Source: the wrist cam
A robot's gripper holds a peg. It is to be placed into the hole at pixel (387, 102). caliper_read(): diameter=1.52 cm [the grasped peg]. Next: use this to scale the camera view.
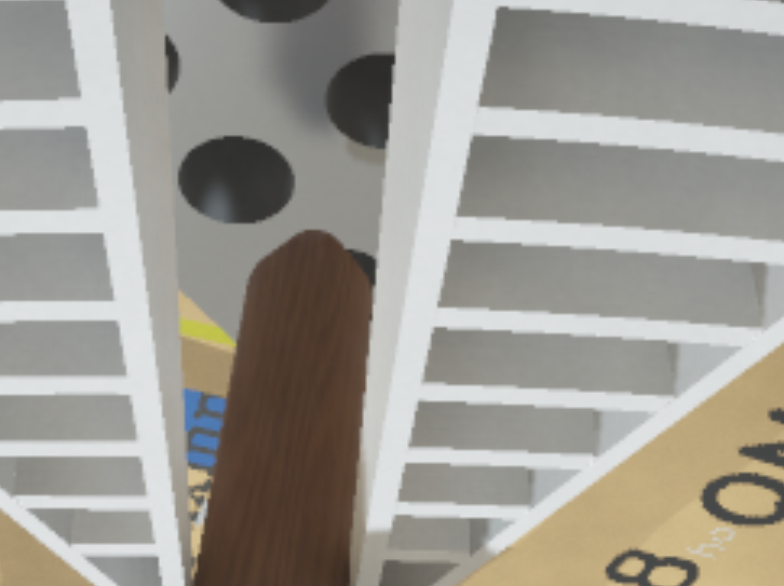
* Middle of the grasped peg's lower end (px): (315, 253)
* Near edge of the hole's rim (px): (389, 52)
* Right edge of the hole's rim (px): (448, 105)
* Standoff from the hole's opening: 14.7 mm
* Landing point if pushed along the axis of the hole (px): (319, 180)
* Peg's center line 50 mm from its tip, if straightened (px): (296, 576)
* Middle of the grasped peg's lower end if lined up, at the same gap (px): (387, 173)
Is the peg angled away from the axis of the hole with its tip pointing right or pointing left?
Right
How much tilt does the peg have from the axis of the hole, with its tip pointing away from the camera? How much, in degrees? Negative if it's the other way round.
8
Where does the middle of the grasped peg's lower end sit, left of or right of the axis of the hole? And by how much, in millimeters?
Left, 8.4 mm
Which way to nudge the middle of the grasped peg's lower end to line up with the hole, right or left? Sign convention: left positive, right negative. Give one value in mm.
-8.4
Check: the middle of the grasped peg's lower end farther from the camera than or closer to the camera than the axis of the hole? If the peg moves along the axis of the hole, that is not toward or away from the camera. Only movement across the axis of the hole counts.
Farther
